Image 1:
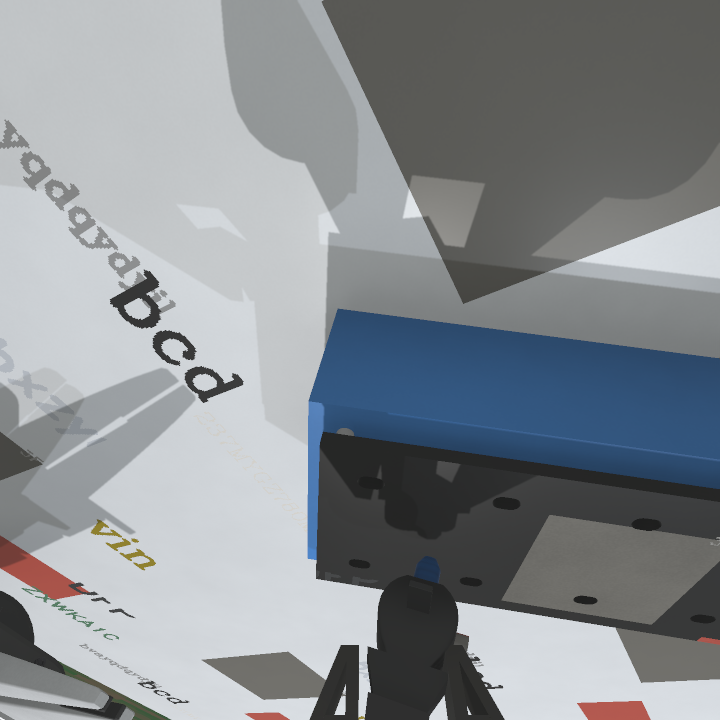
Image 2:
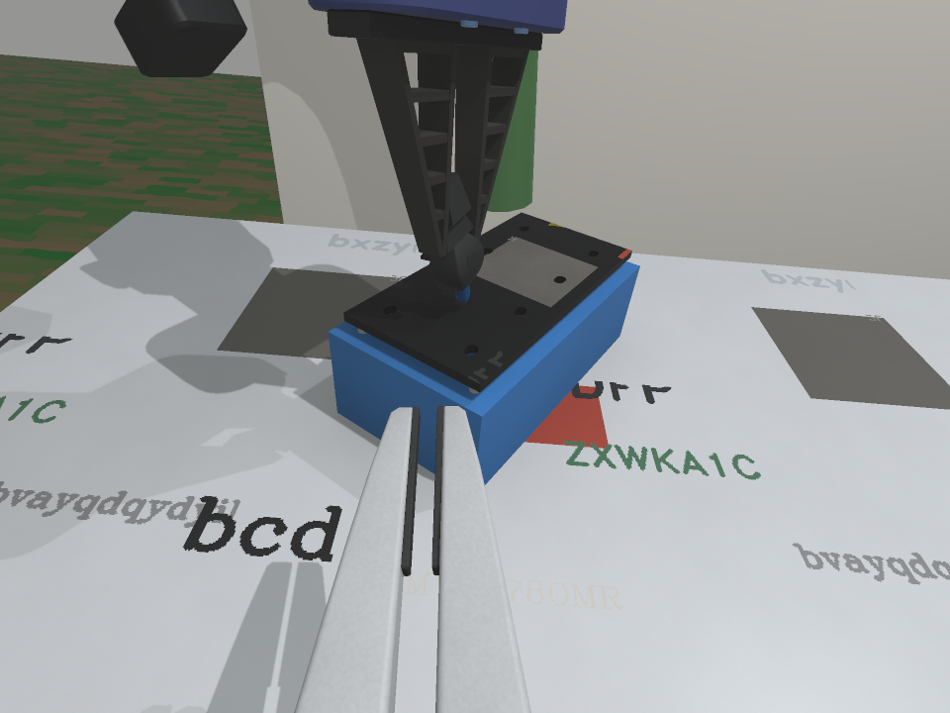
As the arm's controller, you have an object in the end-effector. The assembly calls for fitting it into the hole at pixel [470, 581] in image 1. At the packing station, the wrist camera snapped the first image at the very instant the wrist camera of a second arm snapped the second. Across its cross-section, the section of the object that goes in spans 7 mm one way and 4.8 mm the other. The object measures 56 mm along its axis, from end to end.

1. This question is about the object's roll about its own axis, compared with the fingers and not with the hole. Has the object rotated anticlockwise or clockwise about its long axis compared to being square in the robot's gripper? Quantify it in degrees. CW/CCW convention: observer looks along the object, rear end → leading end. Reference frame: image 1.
0 degrees
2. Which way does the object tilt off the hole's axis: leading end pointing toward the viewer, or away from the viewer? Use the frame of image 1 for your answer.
away
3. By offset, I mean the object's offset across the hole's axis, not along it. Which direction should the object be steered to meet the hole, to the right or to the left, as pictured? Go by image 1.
It should be steered to the right.
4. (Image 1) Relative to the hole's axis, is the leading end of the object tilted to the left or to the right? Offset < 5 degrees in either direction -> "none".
right
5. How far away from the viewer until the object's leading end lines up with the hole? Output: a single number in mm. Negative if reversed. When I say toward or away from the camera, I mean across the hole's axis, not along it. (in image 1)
21.7
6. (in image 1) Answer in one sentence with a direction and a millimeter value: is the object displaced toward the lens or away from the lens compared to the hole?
It is displaced 21.7 mm toward the lens.
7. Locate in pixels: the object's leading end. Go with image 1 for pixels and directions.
(430, 559)
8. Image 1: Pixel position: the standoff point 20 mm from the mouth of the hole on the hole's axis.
(475, 649)
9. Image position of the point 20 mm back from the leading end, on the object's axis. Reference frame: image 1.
(416, 625)
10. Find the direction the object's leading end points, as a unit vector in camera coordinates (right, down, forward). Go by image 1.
[0.30, -0.48, 0.82]
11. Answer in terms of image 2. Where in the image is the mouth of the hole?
(520, 311)
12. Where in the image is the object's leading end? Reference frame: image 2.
(464, 300)
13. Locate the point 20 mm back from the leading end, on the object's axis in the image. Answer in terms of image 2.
(457, 260)
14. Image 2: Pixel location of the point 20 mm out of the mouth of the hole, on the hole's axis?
(525, 270)
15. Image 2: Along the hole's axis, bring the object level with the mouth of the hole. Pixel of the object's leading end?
(463, 311)
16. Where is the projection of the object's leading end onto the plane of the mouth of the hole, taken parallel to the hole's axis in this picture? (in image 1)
(430, 542)
